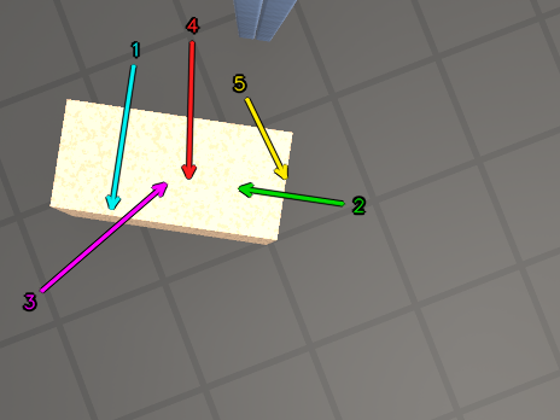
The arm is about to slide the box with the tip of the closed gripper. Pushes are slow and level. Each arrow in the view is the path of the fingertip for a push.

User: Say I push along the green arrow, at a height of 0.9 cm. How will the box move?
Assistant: It slides along with almost no turn.
